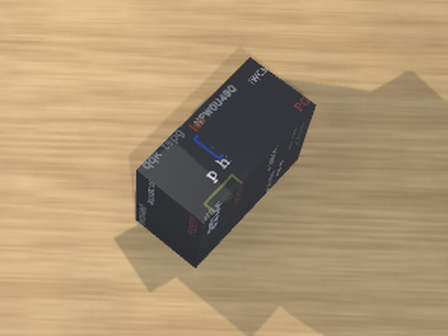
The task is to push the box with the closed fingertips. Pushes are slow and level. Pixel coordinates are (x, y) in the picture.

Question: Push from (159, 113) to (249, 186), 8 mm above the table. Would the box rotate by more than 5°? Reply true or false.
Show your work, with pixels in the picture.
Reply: In the picture, it goes mostly right.
The center of mass is at (222, 164). Projected to the push's height, it's at (218, 183).
The push's line passes above the center of mass.
Pushing right, above the center of mass, turns it clockwise.
Answer: true
